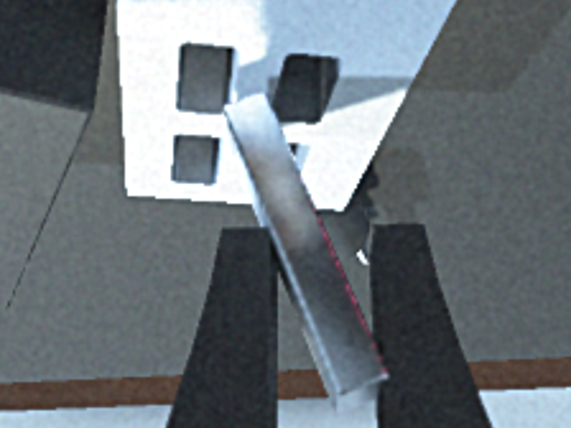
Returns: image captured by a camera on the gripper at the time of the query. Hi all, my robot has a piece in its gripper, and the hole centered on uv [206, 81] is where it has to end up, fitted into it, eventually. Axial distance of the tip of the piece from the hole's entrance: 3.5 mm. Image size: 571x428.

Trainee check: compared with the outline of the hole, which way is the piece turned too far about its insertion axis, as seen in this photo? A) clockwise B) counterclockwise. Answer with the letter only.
B
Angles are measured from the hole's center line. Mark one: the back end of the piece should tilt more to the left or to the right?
left
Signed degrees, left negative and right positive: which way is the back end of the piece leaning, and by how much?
+21°
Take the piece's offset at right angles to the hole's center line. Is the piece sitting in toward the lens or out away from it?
out
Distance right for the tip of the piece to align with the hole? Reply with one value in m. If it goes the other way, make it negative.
-0.006
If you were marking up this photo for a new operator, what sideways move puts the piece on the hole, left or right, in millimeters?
Left, 6 mm
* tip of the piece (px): (248, 126)
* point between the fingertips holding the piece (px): (323, 244)
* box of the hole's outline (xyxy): [174, 40, 242, 117]
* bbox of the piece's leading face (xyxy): [220, 89, 273, 158]
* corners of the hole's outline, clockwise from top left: (179, 40), (242, 46), (229, 117), (174, 112)
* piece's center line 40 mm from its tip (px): (351, 373)
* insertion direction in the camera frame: [-0.02, -0.90, 0.43]
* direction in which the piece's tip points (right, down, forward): [-0.37, -0.85, 0.36]
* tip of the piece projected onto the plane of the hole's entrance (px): (248, 106)
